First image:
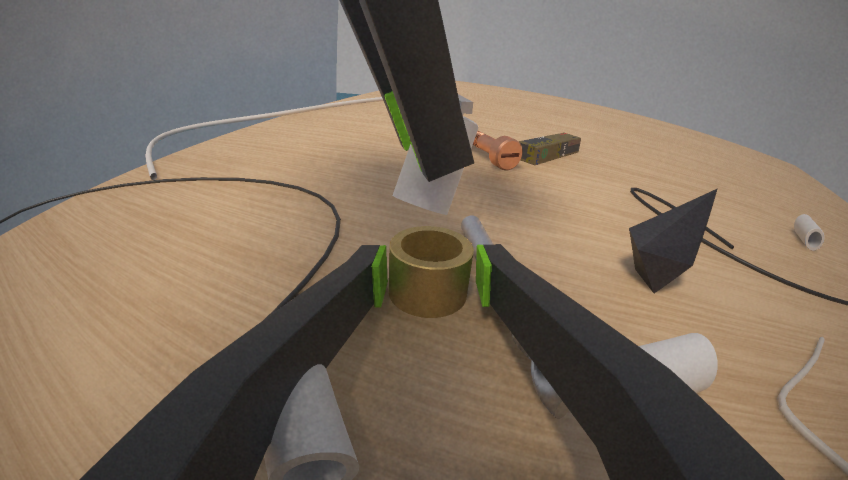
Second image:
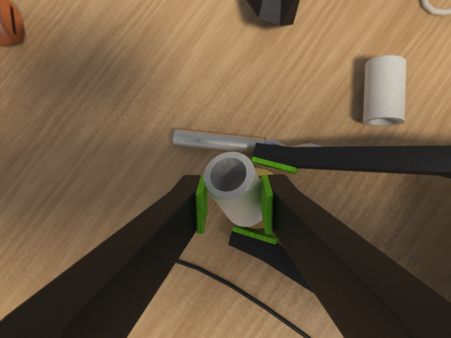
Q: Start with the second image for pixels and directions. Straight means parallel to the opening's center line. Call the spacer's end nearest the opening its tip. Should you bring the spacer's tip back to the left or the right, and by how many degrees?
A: The left, 14°
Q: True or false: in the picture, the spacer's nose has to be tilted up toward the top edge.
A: True
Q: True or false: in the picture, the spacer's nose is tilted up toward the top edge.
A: False
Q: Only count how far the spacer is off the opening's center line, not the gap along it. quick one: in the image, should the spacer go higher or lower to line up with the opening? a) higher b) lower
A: a
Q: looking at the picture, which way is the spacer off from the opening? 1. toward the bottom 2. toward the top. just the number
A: 1
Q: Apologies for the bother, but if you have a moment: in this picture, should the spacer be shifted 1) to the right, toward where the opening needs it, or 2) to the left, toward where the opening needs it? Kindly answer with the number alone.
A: 1
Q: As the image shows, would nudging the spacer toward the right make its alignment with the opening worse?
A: No
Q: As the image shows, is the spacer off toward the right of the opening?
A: No
